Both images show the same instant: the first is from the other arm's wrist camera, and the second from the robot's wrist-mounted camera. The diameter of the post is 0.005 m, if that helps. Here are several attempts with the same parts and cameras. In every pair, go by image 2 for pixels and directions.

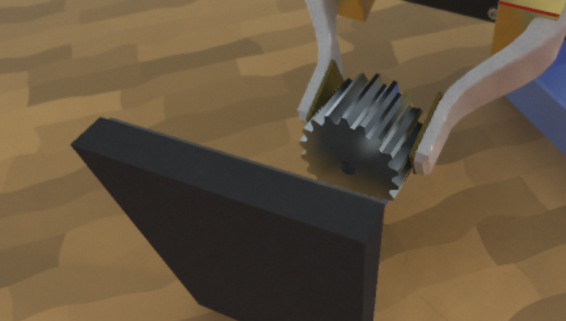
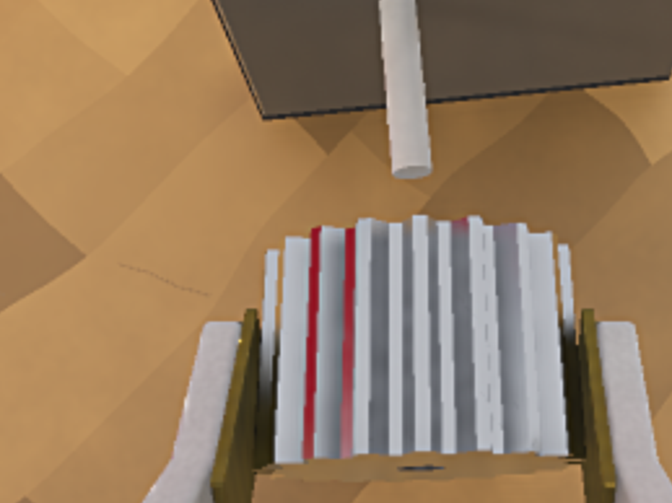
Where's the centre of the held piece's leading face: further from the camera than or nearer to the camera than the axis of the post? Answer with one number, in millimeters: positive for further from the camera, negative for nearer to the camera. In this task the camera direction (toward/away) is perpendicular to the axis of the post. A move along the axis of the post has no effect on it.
-1.2
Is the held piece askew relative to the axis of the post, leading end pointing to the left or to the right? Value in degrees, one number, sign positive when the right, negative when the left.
4

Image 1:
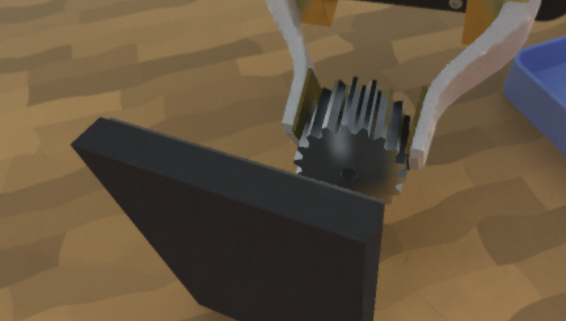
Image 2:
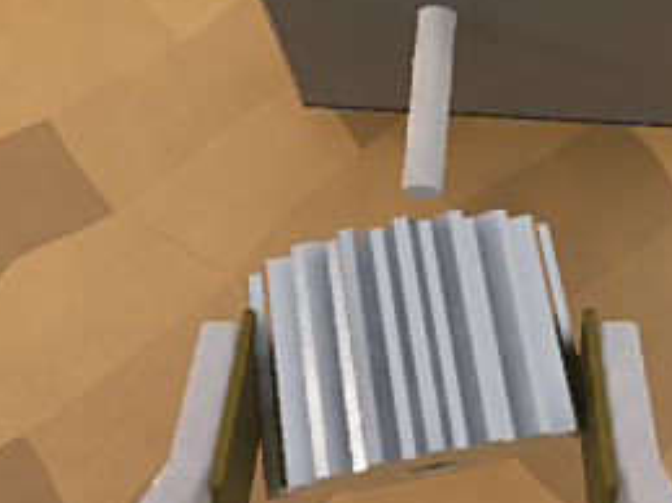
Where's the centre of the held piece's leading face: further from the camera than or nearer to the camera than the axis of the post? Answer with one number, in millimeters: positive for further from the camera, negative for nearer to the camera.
-0.9
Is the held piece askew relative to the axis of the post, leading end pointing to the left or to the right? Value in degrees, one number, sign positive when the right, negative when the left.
-14

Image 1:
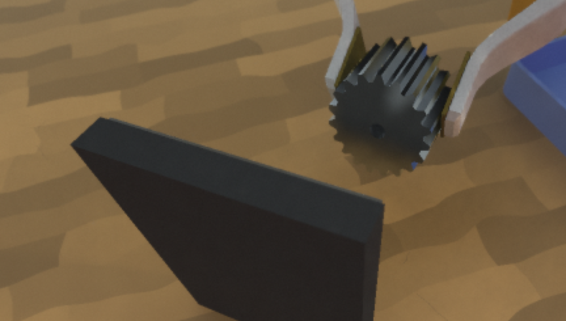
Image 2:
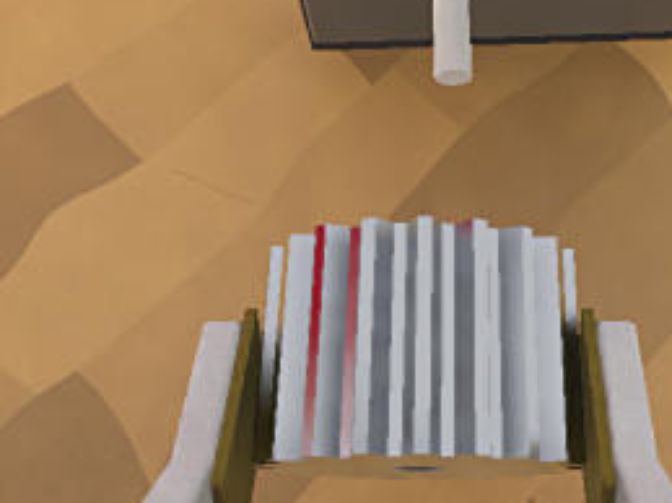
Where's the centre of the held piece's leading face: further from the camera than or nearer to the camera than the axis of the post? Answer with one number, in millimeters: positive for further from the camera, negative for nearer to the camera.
-5.5
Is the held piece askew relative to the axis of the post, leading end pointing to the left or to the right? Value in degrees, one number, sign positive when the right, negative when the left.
2

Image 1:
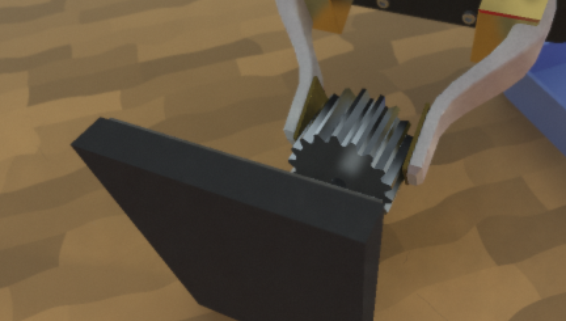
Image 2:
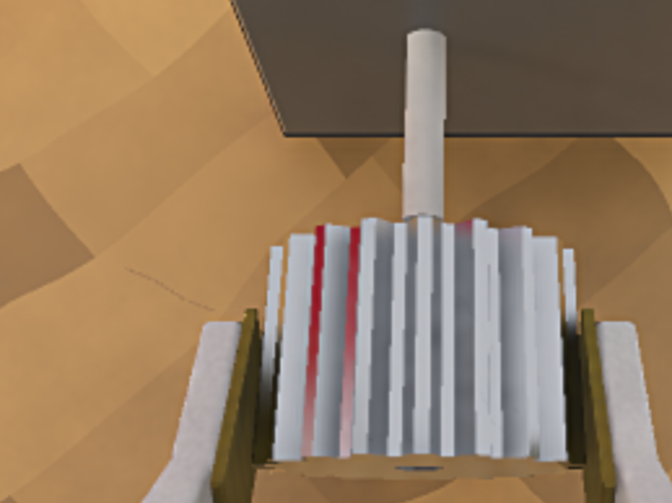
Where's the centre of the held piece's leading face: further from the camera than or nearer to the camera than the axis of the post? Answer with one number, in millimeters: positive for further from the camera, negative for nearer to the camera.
0.0
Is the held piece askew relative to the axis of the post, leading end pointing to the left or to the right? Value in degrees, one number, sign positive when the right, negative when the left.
0

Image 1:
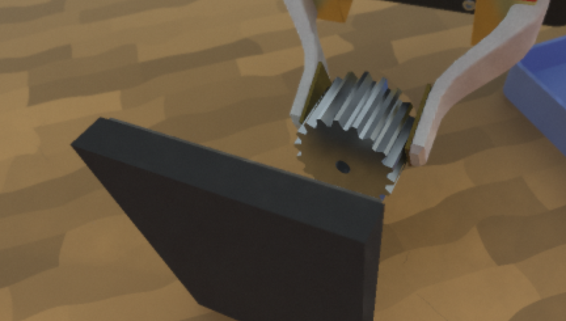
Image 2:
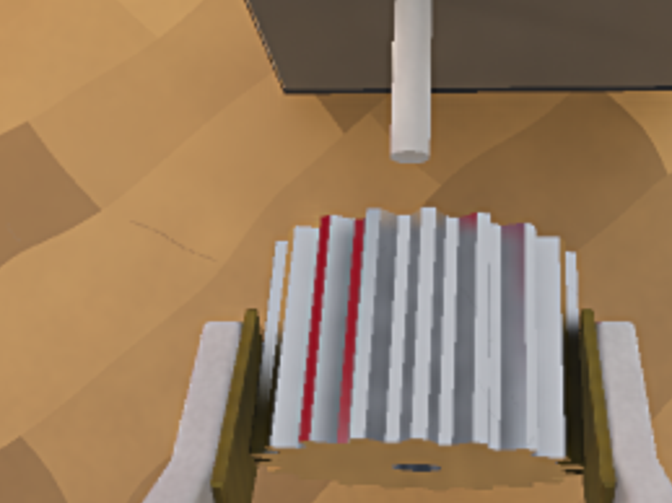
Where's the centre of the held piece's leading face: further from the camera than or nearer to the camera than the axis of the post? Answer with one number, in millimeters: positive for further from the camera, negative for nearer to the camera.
0.4
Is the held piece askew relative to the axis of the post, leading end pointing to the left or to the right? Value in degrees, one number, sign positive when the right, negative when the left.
2

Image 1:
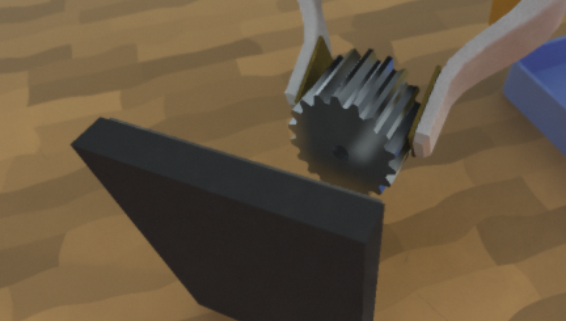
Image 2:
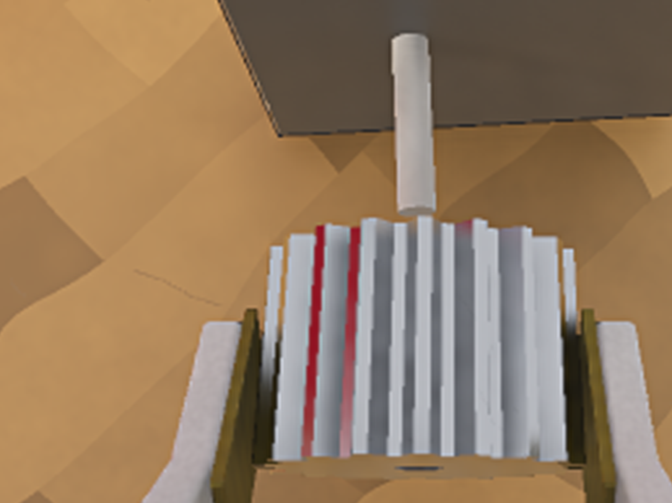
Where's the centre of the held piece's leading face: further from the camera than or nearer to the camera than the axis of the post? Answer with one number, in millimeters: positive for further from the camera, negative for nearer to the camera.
-9.5
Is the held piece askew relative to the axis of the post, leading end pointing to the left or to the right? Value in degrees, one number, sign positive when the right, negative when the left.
3
